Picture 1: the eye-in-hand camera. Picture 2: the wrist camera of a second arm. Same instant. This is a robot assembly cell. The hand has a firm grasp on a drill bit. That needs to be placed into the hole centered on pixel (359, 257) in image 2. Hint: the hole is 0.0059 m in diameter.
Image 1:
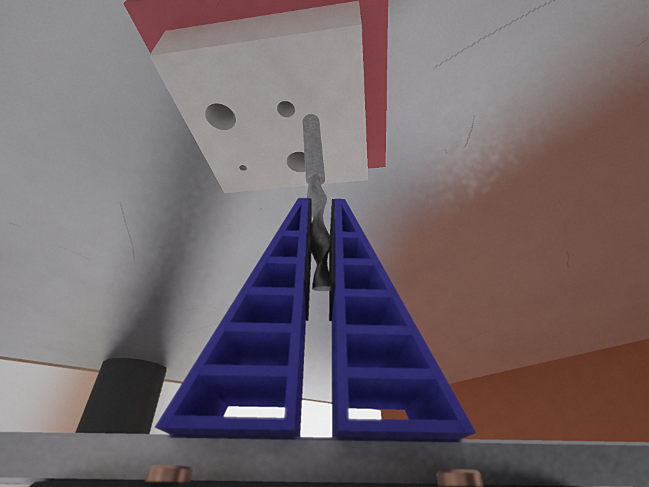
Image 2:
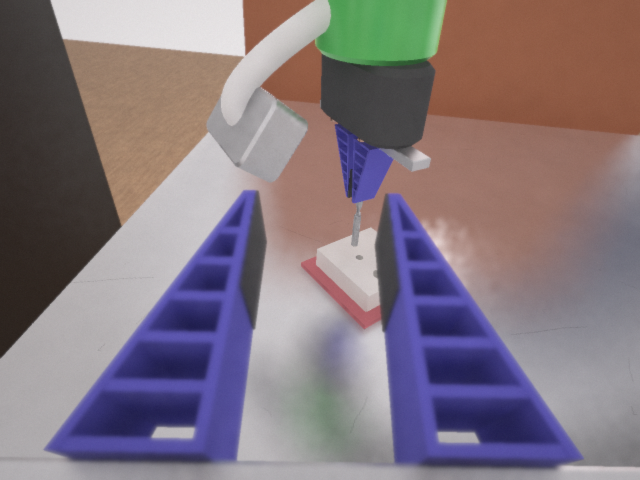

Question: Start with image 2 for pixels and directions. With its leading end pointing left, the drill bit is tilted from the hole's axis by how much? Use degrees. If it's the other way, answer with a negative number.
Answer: -2
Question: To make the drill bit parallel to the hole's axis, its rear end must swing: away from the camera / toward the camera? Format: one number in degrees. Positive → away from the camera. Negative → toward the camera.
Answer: -5
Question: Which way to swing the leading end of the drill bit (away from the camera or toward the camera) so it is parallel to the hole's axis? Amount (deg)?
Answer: away, 5°
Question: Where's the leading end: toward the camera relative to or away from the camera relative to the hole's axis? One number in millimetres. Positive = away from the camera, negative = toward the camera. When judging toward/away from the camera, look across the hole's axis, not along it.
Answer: 6
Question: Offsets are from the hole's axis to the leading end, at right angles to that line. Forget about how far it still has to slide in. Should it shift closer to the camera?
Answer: Yes
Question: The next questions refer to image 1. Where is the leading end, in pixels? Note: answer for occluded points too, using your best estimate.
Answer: [310, 120]
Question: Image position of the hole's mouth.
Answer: [286, 109]
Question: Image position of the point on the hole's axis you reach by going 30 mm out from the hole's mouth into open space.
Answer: [277, 173]
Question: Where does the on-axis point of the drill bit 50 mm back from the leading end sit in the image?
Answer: [321, 255]
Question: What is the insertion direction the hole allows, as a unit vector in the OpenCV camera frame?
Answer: [0.01, -0.82, 0.58]
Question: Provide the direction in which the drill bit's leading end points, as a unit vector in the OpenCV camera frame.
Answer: [-0.07, -0.83, 0.55]
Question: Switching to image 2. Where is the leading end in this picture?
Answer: [354, 245]
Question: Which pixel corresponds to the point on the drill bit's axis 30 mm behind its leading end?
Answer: [358, 210]
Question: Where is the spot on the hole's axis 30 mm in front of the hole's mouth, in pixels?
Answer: [364, 225]
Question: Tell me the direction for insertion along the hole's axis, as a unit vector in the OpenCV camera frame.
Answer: [-0.07, 0.79, 0.61]
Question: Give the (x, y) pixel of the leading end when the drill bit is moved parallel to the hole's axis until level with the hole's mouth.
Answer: [353, 251]
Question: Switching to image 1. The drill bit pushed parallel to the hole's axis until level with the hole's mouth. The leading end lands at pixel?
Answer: [311, 109]
